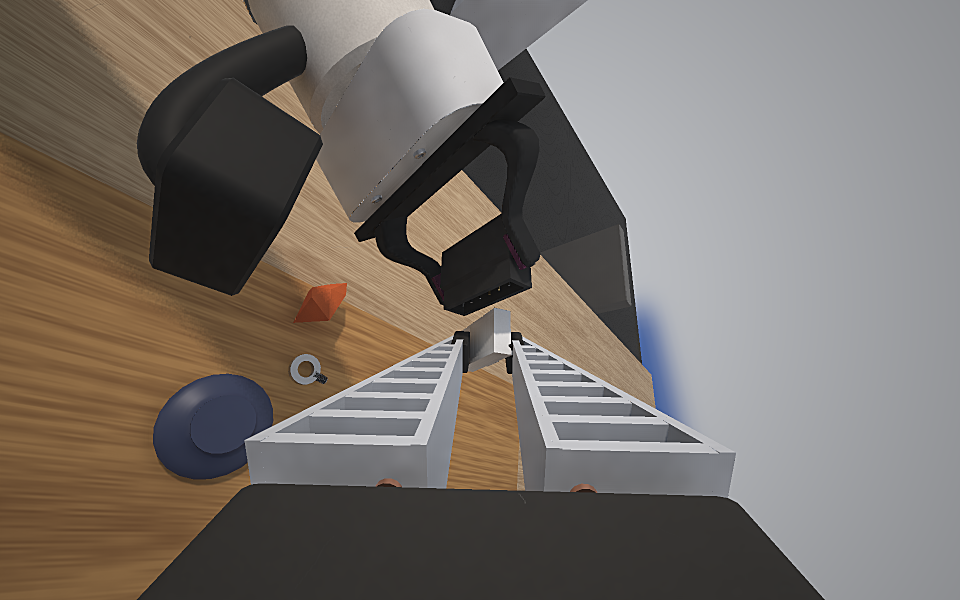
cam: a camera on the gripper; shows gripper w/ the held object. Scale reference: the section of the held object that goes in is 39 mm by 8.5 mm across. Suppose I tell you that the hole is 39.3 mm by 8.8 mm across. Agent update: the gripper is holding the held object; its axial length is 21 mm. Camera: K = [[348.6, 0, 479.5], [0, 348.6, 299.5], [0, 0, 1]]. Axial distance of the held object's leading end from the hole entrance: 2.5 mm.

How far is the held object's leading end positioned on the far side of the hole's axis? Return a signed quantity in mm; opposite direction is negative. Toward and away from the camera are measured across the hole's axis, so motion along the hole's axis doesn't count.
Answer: +21.9

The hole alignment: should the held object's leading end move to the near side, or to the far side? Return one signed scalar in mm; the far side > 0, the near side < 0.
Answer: -21.9
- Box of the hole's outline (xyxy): [449, 281, 524, 313]
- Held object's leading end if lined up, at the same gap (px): (484, 304)

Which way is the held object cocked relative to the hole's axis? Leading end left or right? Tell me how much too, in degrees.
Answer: 1 degree right
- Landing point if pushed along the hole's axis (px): (483, 317)
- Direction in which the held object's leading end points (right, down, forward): [0.02, -0.92, 0.40]
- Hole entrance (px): (484, 299)

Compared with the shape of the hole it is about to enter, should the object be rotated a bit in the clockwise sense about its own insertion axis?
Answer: Yes

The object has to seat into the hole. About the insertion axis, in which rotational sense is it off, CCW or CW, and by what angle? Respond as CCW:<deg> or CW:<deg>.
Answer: CCW:16

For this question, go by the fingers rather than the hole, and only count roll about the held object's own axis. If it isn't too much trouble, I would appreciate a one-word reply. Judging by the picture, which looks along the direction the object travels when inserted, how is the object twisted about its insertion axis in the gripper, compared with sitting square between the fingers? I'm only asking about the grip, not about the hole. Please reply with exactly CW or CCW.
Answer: CW

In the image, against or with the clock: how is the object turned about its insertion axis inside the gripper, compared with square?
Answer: with the clock
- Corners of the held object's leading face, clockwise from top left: (460, 331), (494, 307), (510, 310), (474, 333)

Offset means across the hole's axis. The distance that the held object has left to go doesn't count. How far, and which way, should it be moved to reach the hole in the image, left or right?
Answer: 0.7 mm right

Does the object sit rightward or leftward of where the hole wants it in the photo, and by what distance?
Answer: Leftward, 0.7 mm
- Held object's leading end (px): (483, 321)
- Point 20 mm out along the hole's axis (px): (484, 342)
